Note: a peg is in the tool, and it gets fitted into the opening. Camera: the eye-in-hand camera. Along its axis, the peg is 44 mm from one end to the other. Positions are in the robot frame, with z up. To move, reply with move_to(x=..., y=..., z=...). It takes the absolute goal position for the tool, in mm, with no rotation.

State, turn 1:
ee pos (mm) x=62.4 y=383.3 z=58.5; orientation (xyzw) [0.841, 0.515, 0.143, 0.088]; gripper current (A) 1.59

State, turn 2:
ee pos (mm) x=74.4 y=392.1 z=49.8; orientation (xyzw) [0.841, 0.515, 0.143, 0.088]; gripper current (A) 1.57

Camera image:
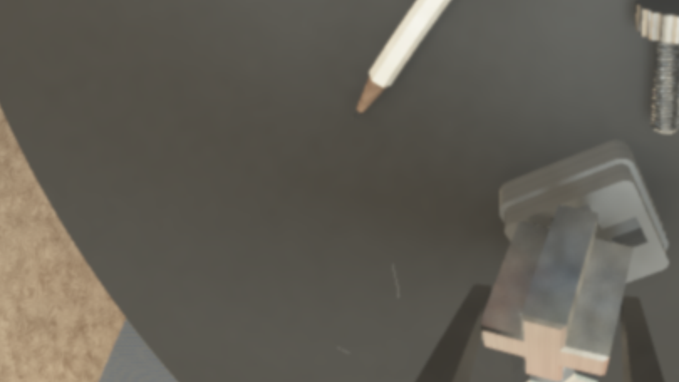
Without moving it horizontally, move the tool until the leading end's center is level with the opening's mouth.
move_to(x=74.4, y=392.1, z=41.3)

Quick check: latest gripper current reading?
1.57 A

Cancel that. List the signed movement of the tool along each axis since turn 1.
x=12.0 y=8.8 z=-8.7

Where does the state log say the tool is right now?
x=74.4 y=392.1 z=49.8

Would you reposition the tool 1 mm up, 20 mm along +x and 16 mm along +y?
move_to(x=94.4, y=408.1, z=50.8)
